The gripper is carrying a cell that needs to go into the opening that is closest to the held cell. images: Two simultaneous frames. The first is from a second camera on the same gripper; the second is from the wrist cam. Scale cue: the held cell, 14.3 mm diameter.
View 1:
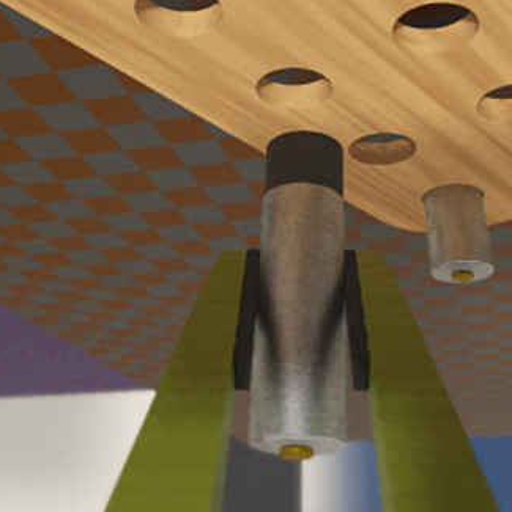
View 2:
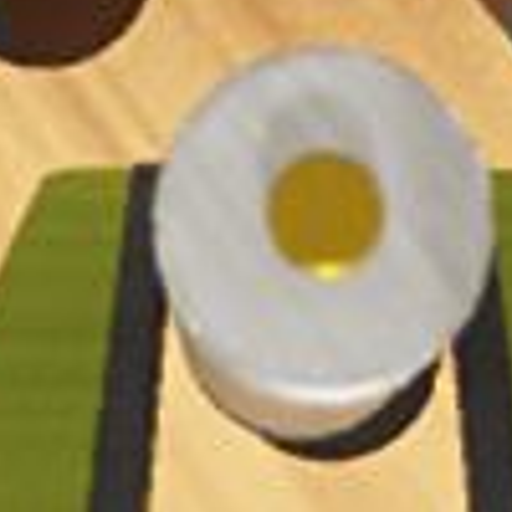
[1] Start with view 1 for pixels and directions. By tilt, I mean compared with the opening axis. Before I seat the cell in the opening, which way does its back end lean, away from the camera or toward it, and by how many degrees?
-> Toward the camera, by 2 degrees.
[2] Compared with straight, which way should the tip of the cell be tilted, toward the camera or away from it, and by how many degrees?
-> Toward the camera, 2°
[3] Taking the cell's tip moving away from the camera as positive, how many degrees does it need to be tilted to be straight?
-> -2°
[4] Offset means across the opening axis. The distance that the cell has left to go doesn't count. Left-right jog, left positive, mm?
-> 2 mm
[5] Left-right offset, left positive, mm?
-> -2 mm
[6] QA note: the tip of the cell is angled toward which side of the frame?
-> Right
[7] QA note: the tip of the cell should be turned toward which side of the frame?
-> Left
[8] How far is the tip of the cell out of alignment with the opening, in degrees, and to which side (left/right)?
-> 2 degrees, right
